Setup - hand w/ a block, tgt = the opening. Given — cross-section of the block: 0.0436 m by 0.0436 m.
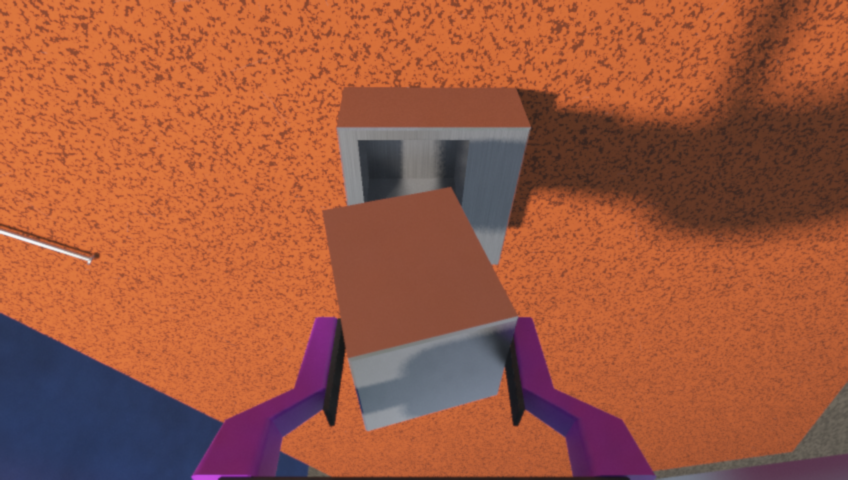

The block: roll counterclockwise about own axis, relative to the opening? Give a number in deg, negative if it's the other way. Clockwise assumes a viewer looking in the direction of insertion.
1
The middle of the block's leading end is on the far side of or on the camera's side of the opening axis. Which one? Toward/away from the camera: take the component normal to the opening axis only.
Camera's side
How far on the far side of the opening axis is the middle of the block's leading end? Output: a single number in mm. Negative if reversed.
-3.0
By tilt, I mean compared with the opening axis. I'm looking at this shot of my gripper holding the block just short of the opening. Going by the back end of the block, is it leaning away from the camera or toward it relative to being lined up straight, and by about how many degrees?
Toward the camera, 2°
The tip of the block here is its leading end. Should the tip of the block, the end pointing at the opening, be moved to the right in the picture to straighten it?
Yes
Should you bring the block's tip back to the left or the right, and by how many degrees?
The right, 13°
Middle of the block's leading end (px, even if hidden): [391, 243]
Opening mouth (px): [413, 183]
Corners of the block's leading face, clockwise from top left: [323, 210], [448, 187], [444, 268], [341, 291]
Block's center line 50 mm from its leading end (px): [429, 362]
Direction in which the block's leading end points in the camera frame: [-0.27, -0.68, 0.68]
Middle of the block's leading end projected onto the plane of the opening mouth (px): [392, 178]
